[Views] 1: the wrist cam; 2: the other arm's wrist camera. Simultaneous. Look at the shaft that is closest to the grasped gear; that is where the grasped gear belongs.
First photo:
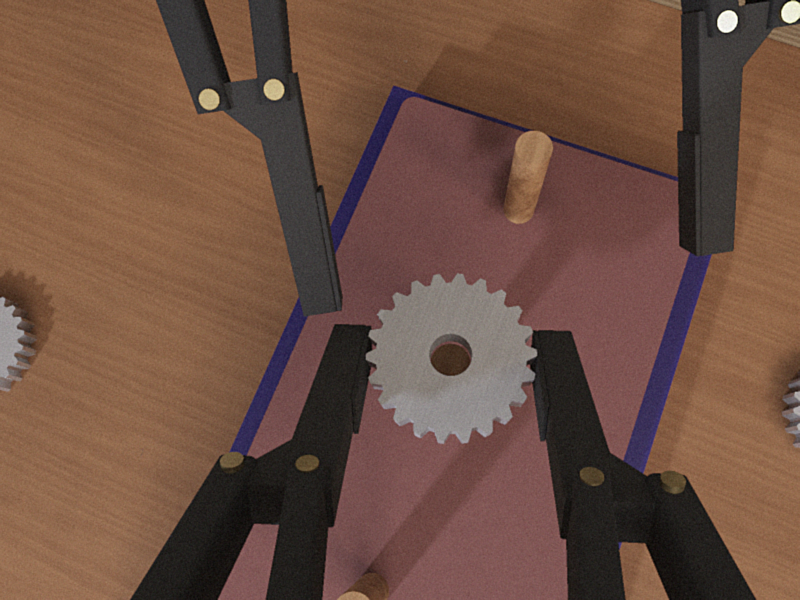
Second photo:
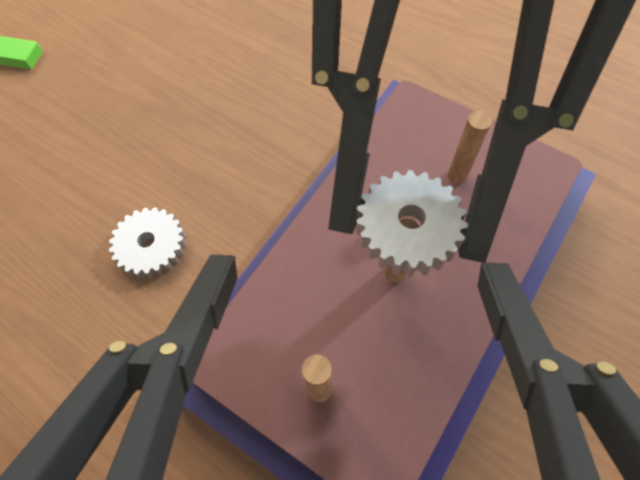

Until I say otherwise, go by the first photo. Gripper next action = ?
It's lined up and straight, so guide it straight on.
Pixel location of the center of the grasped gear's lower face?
(450, 361)
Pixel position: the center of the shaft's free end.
(450, 363)
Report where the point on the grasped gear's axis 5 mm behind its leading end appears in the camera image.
(450, 358)
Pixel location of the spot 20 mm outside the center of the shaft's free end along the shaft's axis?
(450, 347)
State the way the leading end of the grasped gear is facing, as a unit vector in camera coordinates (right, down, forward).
[0.06, 0.26, 0.96]
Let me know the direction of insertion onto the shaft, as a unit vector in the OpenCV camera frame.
[0.06, 0.26, 0.96]
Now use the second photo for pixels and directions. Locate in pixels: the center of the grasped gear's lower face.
(408, 227)
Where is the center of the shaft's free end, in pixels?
(407, 230)
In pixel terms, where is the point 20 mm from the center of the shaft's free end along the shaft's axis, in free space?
(415, 205)
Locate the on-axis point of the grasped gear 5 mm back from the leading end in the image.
(410, 221)
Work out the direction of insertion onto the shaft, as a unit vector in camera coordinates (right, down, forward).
[0.02, 0.43, 0.90]
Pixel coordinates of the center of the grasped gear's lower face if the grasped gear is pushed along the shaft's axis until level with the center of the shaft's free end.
(407, 230)
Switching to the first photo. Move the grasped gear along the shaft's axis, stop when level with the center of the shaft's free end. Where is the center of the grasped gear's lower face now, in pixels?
(450, 363)
